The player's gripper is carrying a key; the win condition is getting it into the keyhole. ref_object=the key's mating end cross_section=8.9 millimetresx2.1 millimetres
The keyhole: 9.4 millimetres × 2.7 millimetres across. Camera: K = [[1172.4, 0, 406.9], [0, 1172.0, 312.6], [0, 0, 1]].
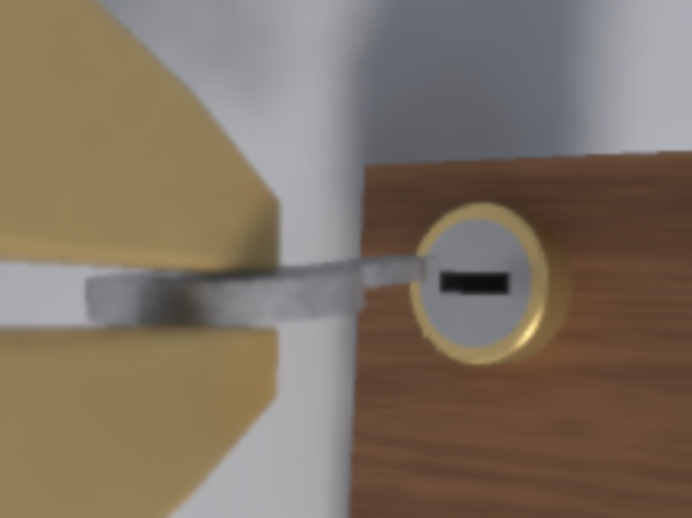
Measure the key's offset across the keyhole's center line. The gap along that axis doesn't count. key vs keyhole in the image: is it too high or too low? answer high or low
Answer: high

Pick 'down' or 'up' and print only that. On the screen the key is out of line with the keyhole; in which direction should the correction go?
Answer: down

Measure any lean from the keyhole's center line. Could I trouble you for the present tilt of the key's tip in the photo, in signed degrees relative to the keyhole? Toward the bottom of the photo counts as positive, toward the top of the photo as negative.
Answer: -7°

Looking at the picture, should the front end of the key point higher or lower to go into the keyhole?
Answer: lower

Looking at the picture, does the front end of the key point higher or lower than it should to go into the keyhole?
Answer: higher

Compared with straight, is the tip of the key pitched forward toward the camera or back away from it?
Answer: The tip is pitched back away from the camera.

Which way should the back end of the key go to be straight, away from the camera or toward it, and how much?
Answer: Away from the camera, 8 degrees.

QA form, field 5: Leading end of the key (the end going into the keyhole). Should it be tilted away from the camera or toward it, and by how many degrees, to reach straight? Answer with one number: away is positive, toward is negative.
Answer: -8°
